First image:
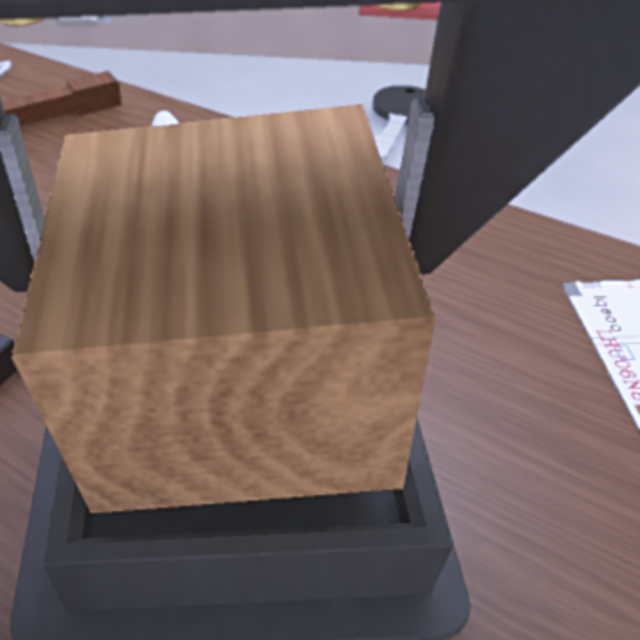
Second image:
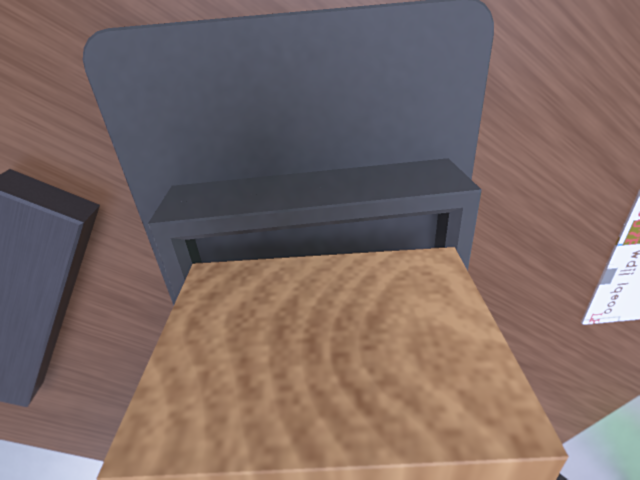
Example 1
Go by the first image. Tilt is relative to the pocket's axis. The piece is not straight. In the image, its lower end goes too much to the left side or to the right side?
right
